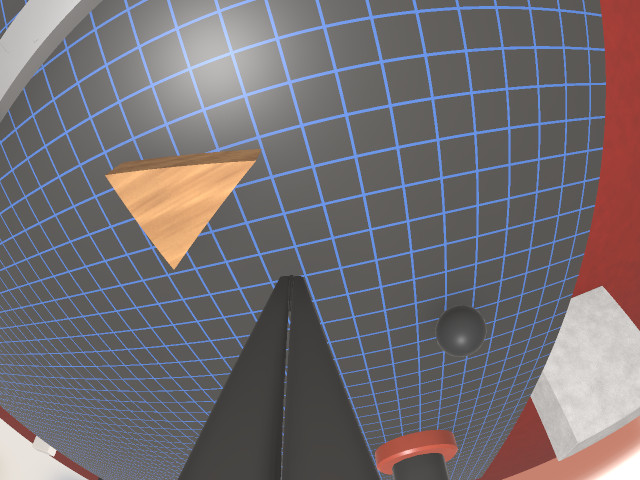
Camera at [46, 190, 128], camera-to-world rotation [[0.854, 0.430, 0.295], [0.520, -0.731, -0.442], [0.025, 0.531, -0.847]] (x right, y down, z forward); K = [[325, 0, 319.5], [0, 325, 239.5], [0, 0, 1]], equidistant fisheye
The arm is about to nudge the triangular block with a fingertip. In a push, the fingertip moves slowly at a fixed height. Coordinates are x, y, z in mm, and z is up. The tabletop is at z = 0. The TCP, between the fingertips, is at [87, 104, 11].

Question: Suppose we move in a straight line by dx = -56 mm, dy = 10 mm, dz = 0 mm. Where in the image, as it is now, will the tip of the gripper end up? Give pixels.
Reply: [188, 209]

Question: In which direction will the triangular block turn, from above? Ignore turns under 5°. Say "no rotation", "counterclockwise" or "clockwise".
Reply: no rotation
